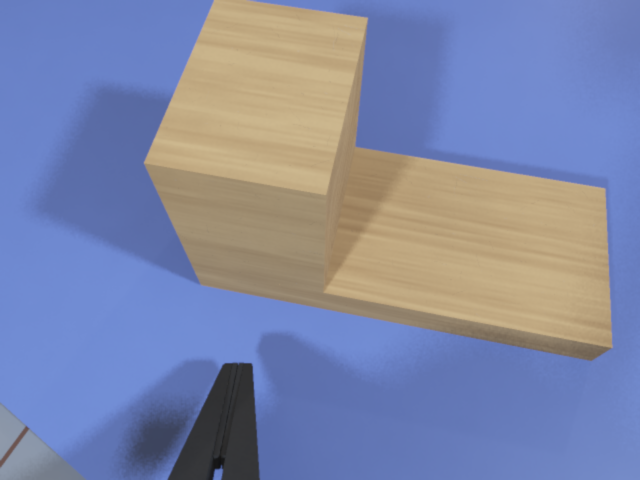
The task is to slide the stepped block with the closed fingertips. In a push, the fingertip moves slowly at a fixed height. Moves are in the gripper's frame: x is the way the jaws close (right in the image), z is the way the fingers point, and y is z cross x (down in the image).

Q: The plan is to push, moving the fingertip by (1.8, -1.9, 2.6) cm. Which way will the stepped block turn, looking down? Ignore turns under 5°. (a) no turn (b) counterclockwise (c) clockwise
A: a

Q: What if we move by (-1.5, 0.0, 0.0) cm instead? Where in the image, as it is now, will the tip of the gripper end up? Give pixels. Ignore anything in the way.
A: (184, 368)

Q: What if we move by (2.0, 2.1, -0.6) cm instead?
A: (314, 442)
